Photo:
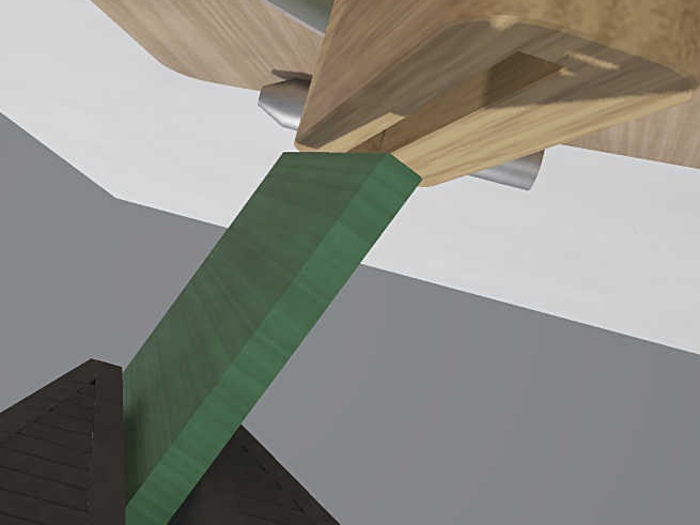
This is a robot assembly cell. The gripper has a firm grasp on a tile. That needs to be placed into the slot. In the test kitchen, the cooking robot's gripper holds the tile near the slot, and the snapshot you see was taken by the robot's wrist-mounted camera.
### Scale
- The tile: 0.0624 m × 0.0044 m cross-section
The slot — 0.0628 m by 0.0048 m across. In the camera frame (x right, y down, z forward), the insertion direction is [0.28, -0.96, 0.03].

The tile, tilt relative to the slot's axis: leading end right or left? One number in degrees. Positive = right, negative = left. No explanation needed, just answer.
21
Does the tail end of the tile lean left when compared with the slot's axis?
yes
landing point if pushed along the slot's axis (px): [351, 108]
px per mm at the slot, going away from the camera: 2.2
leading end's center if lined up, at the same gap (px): [412, 176]
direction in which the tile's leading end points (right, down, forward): [0.59, -0.81, -0.08]
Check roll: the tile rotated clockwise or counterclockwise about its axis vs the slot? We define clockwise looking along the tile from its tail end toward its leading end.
clockwise
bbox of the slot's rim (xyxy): [345, 52, 568, 162]
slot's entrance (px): [428, 121]
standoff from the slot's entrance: 7.0 mm
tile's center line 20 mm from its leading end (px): [243, 288]
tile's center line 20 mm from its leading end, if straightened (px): [293, 312]
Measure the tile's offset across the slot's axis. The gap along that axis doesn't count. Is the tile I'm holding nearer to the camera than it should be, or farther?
It's farther than it should be.
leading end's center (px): [336, 161]
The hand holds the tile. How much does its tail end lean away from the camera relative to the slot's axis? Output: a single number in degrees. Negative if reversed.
4
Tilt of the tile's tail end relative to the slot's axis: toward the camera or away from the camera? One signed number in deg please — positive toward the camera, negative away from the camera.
-4
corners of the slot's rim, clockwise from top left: [345, 153], [519, 52], [568, 68], [374, 162]
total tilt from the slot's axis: 21 deg
